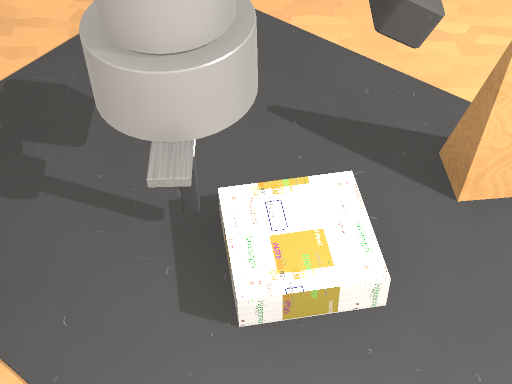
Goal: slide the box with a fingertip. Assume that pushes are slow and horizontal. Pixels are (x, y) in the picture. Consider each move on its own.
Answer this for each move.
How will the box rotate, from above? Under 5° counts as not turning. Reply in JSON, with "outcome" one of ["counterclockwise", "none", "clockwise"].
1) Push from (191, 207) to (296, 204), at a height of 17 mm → {"outcome": "clockwise"}
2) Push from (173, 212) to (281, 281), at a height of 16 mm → {"outcome": "counterclockwise"}
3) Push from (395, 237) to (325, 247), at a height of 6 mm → {"outcome": "none"}
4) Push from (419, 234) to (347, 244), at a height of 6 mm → {"outcome": "none"}
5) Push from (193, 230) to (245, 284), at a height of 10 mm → {"outcome": "counterclockwise"}
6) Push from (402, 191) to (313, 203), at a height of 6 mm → {"outcome": "counterclockwise"}
